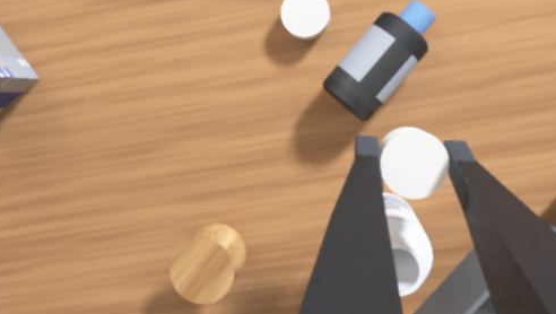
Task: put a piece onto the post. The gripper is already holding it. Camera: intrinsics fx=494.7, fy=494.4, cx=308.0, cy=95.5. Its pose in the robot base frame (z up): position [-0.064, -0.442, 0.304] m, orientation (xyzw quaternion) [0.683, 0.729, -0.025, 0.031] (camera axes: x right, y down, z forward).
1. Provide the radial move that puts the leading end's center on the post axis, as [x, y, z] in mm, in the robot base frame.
[43.3, -0.5, 0.0]

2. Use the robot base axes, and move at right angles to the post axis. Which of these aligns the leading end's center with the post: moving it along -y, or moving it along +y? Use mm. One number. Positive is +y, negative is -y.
-0.5

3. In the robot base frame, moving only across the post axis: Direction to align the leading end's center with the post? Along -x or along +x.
+x

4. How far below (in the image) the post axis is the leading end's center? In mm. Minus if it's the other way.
-43.2

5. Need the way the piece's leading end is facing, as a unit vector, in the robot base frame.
[-0.02, -0.07, -1.00]

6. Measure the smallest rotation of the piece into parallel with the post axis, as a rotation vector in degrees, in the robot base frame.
[4, -1, 0]
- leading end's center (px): (407, 158)
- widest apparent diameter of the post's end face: 52 px
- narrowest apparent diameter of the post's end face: 50 px
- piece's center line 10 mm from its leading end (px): (412, 163)
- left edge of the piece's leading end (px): (375, 158)
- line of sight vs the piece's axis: 14 deg
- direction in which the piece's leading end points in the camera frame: [0.01, -0.03, 1.00]
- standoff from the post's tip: 2.7 mm
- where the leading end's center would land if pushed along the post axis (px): (406, 158)
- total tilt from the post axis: 4 deg
